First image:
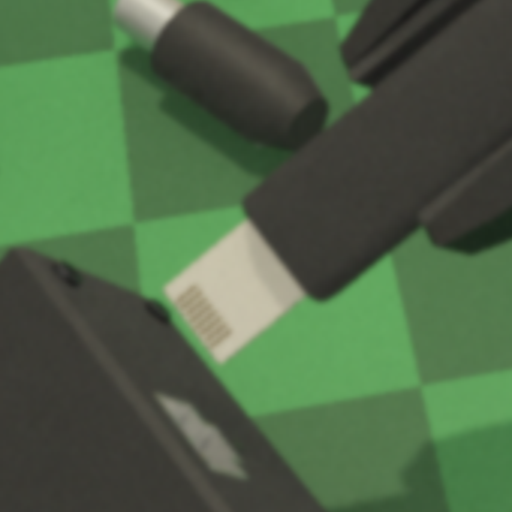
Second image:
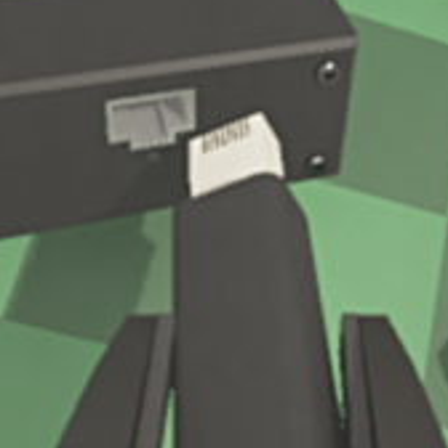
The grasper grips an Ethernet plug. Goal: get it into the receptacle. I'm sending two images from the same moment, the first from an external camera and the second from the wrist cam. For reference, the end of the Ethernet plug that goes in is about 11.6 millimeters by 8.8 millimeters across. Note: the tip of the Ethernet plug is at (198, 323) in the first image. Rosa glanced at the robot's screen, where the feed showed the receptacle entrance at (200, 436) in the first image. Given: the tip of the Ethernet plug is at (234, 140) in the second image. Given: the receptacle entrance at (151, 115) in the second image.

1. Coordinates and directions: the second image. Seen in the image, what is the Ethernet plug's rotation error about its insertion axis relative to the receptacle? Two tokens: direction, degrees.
anticlockwise 26.1

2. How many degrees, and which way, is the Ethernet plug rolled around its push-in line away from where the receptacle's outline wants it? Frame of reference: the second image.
26.1° counterclockwise.

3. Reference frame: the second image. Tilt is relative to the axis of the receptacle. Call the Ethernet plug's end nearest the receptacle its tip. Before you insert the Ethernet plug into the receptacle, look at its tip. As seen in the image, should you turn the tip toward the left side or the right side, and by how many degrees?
The left side, 10.2 degrees

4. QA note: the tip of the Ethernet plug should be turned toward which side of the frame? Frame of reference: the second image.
Left

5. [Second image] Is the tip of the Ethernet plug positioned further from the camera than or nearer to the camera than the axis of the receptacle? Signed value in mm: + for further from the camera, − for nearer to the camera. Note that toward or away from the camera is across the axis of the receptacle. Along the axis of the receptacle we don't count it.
2.2

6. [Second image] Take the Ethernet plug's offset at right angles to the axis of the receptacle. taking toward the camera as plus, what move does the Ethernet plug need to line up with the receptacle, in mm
+2.2 mm
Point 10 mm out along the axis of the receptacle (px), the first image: (255, 375)
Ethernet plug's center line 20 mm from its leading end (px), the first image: (318, 224)
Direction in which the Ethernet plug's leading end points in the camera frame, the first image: [-0.76, 0.64, 0.12]
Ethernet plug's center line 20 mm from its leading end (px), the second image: (243, 243)
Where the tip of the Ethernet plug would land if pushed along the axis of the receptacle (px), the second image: (221, 104)
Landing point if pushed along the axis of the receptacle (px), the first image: (152, 375)

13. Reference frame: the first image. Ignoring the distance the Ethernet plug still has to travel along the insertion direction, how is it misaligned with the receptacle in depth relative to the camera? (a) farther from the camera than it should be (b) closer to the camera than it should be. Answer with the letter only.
a

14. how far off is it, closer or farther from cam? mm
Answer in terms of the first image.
farther, 5.7 mm
